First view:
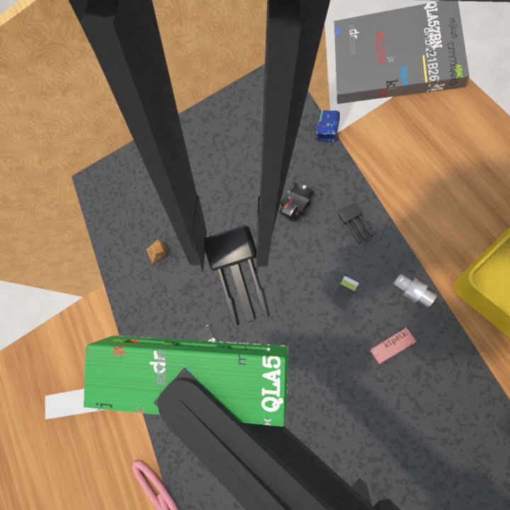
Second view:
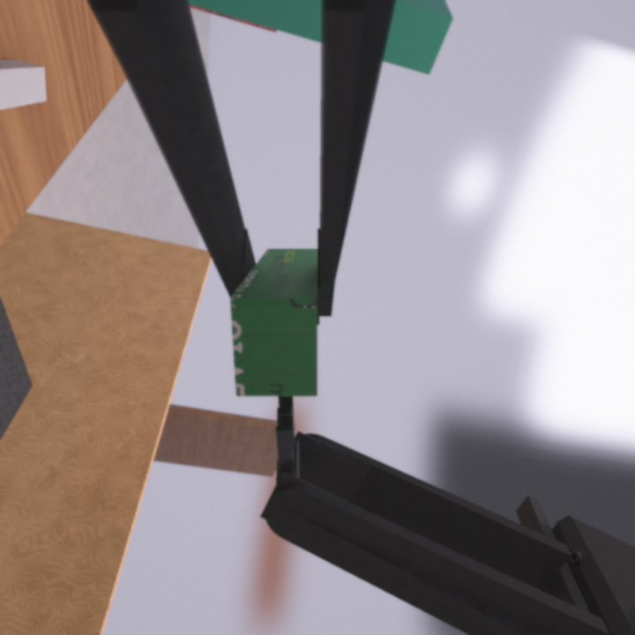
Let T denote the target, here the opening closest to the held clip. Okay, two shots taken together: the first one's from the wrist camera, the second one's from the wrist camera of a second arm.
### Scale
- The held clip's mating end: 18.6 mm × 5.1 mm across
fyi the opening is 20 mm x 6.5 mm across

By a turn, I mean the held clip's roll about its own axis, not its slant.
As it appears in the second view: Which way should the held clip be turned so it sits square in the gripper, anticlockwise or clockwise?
clockwise
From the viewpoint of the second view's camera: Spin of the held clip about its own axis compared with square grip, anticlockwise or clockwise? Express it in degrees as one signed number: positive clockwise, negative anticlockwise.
-11
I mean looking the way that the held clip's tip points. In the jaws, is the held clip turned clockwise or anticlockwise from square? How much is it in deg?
clockwise, 11°
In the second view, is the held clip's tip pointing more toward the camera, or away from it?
toward
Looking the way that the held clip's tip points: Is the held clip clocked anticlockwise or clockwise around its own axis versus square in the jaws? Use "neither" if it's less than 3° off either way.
clockwise
